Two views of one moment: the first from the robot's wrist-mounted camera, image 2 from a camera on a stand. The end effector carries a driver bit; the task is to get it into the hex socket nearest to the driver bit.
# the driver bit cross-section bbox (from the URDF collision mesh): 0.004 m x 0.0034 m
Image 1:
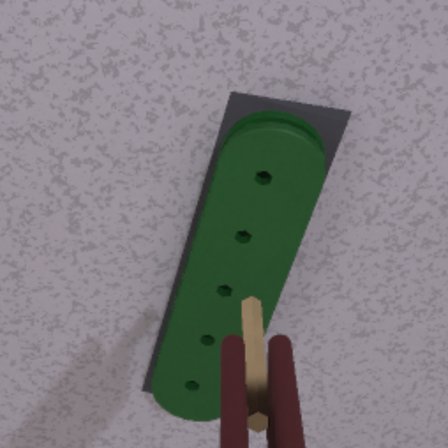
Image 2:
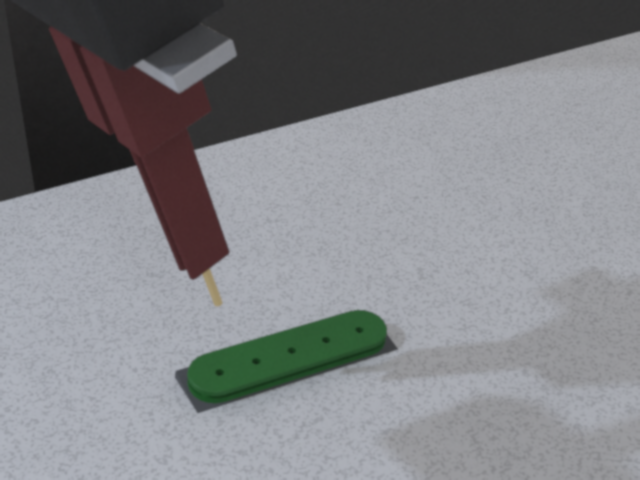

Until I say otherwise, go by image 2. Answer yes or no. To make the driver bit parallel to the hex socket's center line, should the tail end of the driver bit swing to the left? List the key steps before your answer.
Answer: Leading end at (218, 303)
10 mm back along its center line: (212, 287)
If it were straight, that would be at (219, 285)
The difference has a component of 6.6 px to the left
At about 2.51 px/mm, that's 6.6 / 2.51 = 2.6 mm
Its tail end leans asin(2.6 / 10) = 15° that way, so its leading end points to the right
Final answer: No
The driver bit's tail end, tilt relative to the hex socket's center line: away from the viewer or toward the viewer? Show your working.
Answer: Leading end at (218, 303)
10 mm back along its center line: (212, 287)
If it were straight, that would be at (219, 285)
The difference has a component of 1.5 px toward the viewer
At about 1.68 px/mm, that's 1.5 / 1.68 = 0.9 mm
Its tail end leans asin(0.9 / 10) = 5° that way, so its leading end points away from the viewer
Final answer: Toward
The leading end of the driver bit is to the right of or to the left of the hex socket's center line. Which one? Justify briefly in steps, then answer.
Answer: Leading end at (218, 303), hex socket at (219, 372)
Gap along the axis ≈ 41.9 mm
Pushed straight in, it lands at (216, 373)
Its miss has a component of 3.3 px to the left
Scale that way ≈ 2.31 px/mm
Offset = 3.3 / 2.31 = 1.4 mm
Final answer: Left
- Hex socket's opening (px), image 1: (263, 178)
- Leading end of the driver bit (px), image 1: (251, 305)
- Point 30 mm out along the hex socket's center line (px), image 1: (254, 268)
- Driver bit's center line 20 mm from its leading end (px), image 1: (254, 365)
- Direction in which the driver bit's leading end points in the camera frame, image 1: [0.00, -0.29, 0.96]
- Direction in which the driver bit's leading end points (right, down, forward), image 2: [0.17, 0.69, 0.70]
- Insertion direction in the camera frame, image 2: [-0.09, 0.77, 0.63]
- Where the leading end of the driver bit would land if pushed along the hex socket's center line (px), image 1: (264, 172)
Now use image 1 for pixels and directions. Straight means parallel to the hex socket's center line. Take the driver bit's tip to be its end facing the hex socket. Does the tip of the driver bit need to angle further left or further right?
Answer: Further right
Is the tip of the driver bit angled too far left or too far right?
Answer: Too far left
